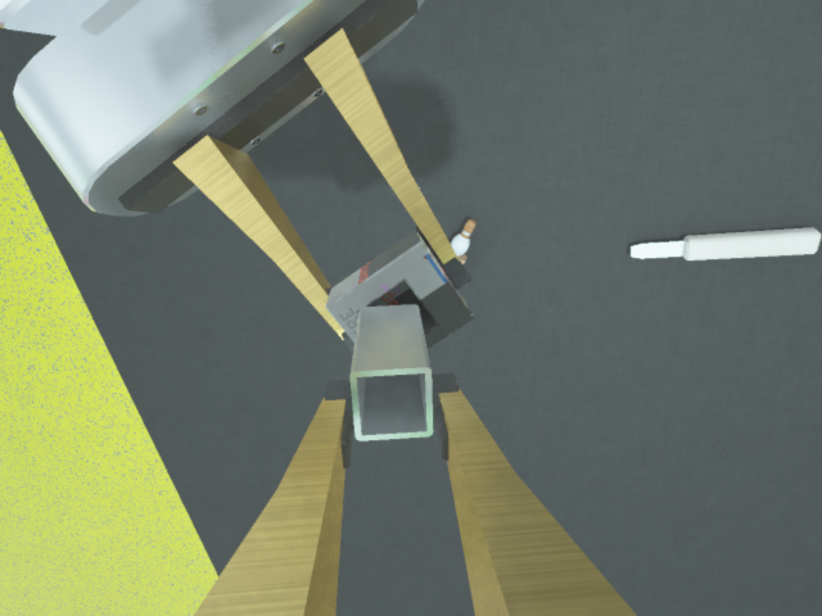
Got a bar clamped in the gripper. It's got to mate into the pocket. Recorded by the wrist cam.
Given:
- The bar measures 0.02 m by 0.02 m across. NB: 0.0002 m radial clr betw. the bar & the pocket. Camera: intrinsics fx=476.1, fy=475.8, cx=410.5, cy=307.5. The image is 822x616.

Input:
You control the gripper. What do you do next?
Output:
Twist the bar 32° counterclockwise, as seen from its back end. Shift the bar 3 mm right and 2 mm closer to the camera. Then guide it straight in.
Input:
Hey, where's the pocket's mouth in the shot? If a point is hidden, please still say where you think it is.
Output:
[397, 319]
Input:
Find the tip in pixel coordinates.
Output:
[390, 333]
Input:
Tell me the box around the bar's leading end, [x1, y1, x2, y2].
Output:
[358, 304, 420, 361]
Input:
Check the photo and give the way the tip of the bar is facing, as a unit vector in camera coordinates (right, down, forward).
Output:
[-0.05, -0.34, 0.94]
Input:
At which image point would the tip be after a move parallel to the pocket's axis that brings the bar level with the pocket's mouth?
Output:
[390, 324]
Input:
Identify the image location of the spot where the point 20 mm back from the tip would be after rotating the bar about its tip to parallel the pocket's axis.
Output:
[391, 358]
